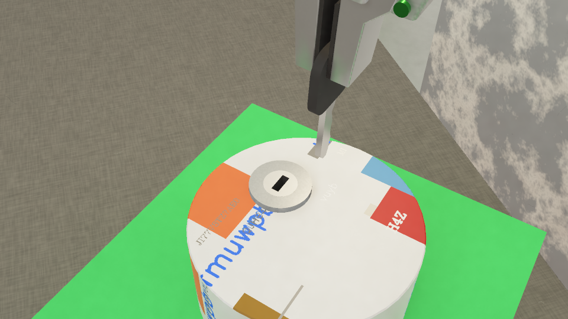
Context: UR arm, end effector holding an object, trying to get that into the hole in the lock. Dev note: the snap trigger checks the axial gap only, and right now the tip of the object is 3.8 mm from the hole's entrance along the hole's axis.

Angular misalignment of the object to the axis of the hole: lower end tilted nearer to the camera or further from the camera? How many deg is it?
further, 1°
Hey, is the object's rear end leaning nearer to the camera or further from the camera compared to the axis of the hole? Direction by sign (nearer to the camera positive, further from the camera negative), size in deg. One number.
1
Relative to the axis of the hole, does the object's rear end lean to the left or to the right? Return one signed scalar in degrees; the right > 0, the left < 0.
2
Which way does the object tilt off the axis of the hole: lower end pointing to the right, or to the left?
left
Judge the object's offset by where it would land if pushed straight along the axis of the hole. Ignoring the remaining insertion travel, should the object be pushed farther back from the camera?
No.
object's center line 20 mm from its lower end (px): x=326, y=120
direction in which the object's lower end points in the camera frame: [-0.04, 0.66, 0.75]
